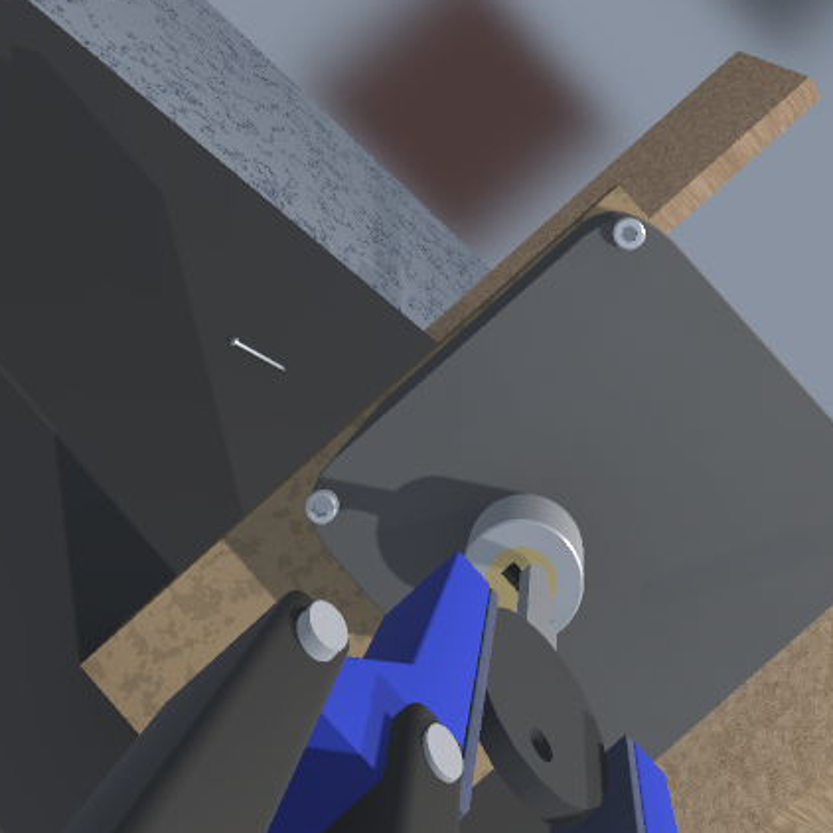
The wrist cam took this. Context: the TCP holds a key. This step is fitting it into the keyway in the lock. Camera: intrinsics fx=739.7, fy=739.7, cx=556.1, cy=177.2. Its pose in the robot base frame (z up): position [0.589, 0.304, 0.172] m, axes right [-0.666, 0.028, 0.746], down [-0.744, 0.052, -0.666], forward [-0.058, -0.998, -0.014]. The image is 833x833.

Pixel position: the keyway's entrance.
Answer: (521, 582)

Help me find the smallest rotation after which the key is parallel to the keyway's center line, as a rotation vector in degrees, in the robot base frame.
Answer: [0, 0, -2]

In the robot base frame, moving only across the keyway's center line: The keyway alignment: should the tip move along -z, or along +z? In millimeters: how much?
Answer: 4.5 mm -z

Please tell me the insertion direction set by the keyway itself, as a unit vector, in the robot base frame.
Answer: [-0.08, -1.00, 0.00]

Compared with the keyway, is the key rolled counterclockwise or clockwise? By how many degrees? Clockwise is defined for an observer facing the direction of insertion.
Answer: 1° counterclockwise

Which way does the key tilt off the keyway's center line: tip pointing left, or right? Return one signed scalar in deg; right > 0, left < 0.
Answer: -1

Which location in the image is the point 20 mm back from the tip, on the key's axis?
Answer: (535, 646)

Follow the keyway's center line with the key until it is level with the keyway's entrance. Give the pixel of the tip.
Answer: (539, 566)

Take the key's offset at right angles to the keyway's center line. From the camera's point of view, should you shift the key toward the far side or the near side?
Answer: The far side

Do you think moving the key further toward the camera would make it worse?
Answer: Yes

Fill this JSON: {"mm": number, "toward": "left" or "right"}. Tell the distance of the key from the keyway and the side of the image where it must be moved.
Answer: {"mm": 3.0, "toward": "left"}

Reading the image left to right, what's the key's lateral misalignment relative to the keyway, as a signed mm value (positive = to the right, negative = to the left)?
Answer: +3.0 mm

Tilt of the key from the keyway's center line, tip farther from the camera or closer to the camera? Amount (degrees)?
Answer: 1° closer

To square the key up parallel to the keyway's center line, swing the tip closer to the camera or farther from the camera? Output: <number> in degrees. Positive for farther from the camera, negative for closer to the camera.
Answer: +1

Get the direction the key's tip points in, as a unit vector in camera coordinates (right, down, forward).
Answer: [0.00, -0.02, 1.00]

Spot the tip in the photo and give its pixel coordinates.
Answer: (539, 572)

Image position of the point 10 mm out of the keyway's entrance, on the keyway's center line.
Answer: (516, 615)

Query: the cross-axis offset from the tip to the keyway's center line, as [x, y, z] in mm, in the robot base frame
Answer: [-0.1, 0.0, -4.5]
